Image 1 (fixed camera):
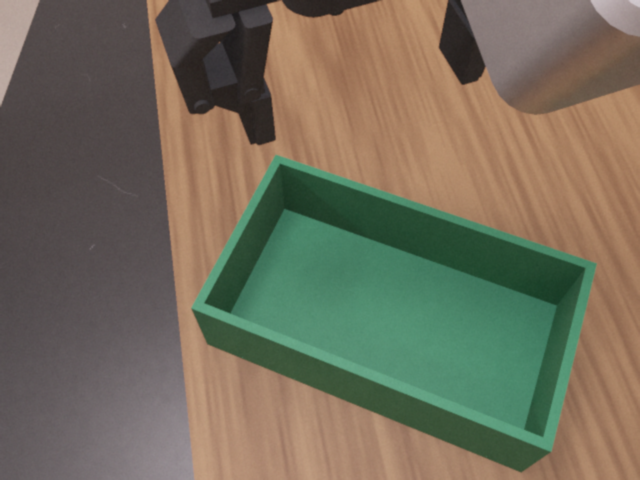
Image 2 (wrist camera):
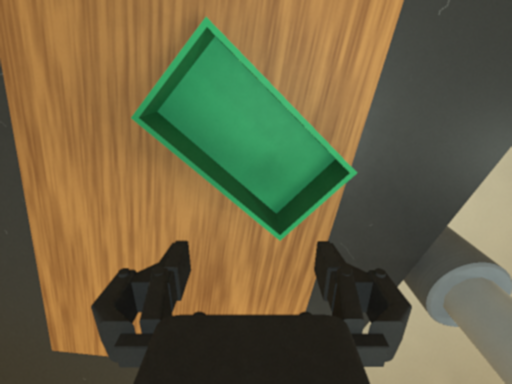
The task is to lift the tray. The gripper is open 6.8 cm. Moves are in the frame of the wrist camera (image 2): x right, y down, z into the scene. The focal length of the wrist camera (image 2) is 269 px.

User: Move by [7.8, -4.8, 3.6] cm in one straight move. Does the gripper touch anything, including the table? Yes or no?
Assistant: No
